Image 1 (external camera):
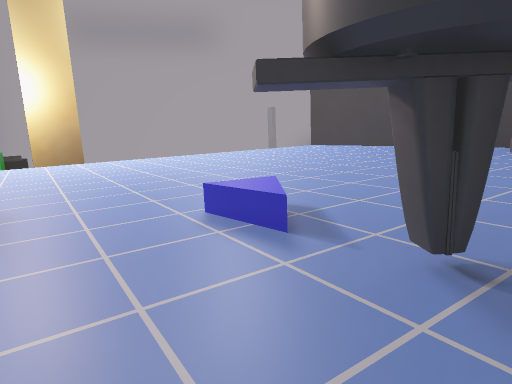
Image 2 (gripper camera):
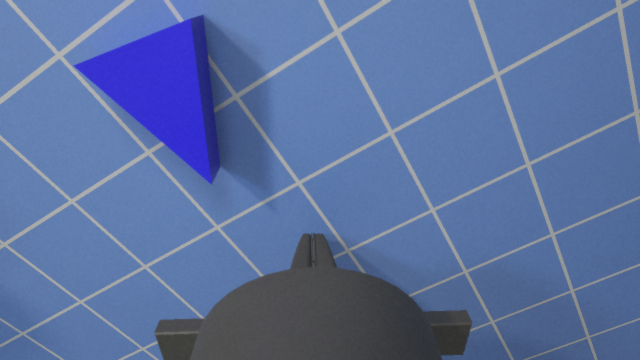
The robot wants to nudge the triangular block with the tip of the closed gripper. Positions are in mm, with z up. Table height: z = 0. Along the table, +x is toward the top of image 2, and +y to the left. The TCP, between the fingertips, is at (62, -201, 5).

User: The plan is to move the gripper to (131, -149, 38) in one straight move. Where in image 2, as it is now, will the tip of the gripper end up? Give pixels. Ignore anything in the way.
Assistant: (133, 132)

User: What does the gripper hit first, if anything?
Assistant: Nothing

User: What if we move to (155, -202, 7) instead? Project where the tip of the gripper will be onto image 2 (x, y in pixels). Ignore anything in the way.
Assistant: (313, 30)
